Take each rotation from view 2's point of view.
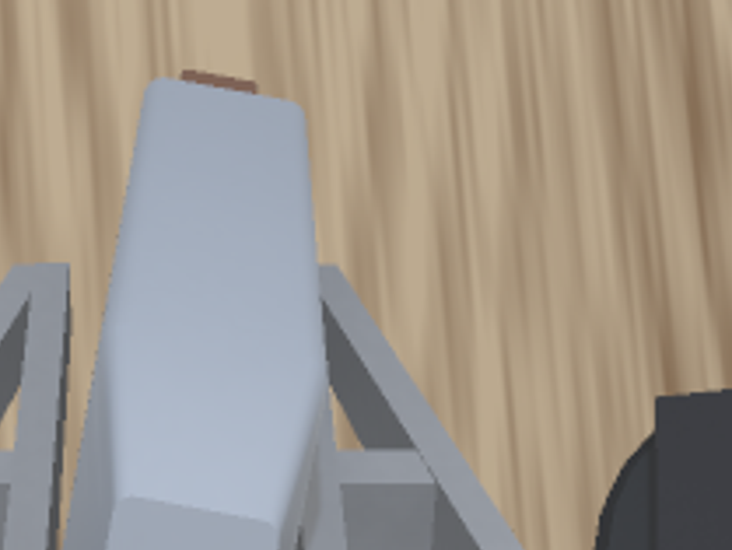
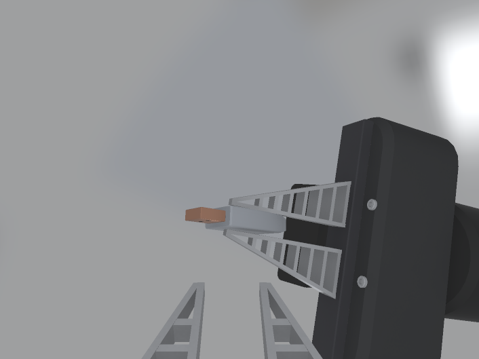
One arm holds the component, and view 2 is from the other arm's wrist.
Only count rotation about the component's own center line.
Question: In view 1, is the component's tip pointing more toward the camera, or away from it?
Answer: Away
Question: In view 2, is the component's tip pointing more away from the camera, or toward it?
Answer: Toward
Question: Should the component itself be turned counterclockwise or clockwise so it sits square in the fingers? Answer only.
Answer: Clockwise
